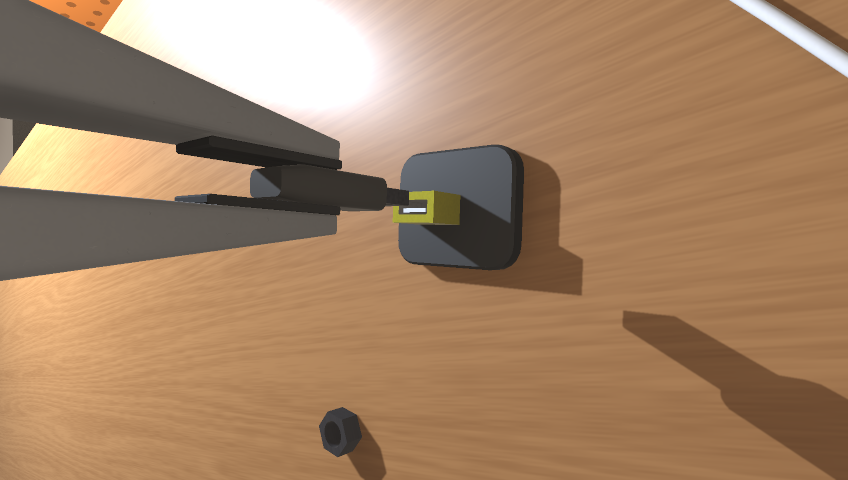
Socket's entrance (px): (412, 207)
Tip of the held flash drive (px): (394, 198)
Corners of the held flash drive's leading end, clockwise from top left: (381, 192), (409, 190), (409, 205), (380, 206)
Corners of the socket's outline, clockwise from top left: (399, 200), (427, 199), (426, 214), (398, 214)
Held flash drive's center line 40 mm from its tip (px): (281, 184)
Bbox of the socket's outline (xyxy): [398, 199, 427, 214]
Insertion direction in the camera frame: [0.65, 0.02, 0.76]
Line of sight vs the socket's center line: 42°
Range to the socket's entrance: 15.8 cm
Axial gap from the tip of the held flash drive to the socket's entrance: 1.17 cm
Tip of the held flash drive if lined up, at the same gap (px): (387, 204)
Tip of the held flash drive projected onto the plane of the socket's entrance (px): (419, 202)

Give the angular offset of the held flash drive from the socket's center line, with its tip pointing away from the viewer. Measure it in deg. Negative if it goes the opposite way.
0

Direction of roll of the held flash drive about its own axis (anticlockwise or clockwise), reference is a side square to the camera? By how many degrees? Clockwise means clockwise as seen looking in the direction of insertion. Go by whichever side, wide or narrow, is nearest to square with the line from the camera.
Anticlockwise, 7°

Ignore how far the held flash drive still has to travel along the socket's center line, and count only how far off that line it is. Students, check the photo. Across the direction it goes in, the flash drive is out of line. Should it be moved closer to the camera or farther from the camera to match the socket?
Farther

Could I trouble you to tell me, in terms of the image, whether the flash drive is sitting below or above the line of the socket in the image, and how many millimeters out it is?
Above, 1.9 mm

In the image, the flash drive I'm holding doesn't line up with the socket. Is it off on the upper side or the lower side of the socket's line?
upper
